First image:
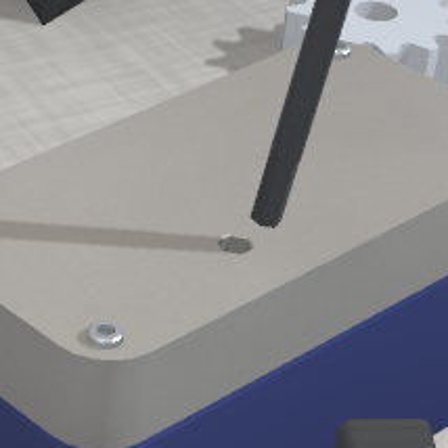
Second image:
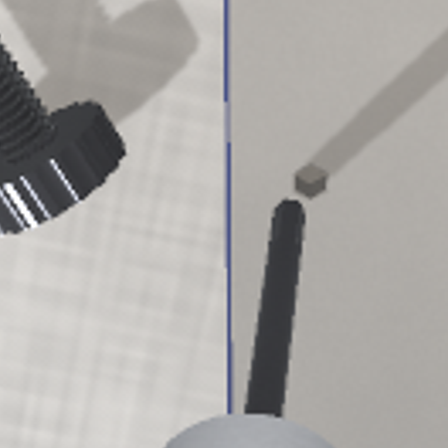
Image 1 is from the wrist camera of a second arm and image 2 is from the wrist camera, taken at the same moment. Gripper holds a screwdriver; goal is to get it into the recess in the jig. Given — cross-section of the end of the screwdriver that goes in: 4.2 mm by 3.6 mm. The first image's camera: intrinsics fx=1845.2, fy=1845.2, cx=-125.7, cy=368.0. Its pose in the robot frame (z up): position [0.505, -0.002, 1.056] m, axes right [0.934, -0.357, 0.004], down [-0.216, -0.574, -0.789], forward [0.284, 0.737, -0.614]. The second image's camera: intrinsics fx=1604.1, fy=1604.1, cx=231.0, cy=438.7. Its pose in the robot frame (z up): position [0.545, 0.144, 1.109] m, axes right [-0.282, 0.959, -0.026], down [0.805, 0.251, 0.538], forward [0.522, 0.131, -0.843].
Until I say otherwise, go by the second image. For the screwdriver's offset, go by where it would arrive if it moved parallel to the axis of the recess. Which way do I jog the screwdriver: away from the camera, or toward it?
toward
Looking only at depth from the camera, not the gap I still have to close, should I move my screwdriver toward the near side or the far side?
Toward the near side.
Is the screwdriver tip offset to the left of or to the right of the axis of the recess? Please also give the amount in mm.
left, 2.8 mm
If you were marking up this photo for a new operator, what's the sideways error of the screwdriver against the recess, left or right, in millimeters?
Left, 2.8 mm
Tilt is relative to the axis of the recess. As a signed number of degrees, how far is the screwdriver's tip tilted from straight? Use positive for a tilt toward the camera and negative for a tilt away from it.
+6°
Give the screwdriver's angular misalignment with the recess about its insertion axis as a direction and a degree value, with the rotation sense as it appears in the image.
anticlockwise 20 deg
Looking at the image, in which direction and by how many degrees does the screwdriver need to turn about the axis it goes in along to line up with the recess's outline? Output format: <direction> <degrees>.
clockwise 20
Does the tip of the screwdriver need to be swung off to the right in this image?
No.
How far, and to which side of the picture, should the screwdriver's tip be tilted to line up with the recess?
4° to the left
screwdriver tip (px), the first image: (265, 220)
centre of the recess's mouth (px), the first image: (235, 243)
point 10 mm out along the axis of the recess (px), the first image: (244, 180)
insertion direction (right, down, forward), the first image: [0.00, 0.79, 0.61]
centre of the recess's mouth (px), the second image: (310, 182)
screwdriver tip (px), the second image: (289, 211)
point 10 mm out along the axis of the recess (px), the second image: (312, 215)
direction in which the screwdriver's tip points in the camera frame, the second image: [0.09, -0.62, 0.78]
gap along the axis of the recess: 4.3 mm
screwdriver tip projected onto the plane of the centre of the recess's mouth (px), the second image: (289, 197)
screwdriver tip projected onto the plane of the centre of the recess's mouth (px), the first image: (260, 247)
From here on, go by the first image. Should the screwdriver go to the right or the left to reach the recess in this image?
The left
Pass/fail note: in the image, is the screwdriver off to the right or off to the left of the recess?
Off to the right
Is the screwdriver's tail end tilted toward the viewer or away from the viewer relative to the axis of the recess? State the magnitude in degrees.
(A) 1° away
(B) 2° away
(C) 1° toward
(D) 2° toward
B
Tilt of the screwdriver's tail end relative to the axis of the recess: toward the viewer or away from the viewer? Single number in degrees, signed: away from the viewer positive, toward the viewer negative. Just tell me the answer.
2
